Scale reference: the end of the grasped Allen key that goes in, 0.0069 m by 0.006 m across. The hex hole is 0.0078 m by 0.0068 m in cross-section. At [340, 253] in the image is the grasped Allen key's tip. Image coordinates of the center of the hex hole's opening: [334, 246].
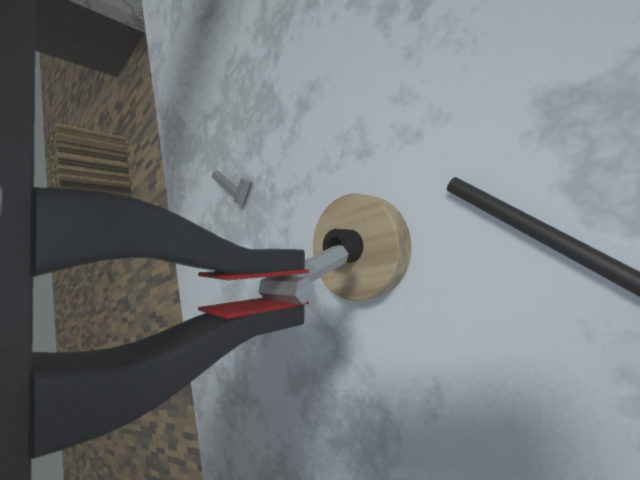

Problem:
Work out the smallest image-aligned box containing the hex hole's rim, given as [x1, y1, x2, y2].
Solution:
[327, 236, 342, 255]
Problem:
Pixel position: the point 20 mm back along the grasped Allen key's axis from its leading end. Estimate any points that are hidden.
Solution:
[302, 274]
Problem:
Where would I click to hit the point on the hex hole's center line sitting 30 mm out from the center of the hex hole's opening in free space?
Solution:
[273, 246]
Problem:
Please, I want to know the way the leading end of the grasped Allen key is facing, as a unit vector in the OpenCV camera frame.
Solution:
[0.62, -0.28, 0.73]
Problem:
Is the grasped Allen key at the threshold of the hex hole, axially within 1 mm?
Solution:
No
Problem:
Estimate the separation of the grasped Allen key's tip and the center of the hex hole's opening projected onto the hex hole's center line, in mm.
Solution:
9
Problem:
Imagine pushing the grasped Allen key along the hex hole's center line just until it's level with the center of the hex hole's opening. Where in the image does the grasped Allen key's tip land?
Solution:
[356, 253]
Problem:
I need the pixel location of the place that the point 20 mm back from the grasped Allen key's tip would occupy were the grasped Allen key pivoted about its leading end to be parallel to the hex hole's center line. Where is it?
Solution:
[298, 255]
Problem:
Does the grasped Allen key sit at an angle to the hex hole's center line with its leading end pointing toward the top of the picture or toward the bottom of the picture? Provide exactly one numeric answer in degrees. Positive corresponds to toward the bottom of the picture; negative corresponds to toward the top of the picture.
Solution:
-17
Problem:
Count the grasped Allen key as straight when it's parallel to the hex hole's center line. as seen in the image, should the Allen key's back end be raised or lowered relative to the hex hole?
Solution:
it should be raised.
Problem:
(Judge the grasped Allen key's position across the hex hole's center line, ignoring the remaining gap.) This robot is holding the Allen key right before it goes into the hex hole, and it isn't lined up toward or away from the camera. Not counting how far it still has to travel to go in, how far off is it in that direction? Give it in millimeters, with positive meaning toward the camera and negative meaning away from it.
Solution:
+10 mm
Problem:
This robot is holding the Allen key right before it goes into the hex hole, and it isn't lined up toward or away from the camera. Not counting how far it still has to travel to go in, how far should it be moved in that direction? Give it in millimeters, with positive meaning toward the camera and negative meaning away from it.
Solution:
-10 mm
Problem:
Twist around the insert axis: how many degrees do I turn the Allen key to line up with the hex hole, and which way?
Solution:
10°, counterclockwise
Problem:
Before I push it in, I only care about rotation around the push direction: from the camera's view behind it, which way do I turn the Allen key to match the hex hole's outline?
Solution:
Counterclockwise
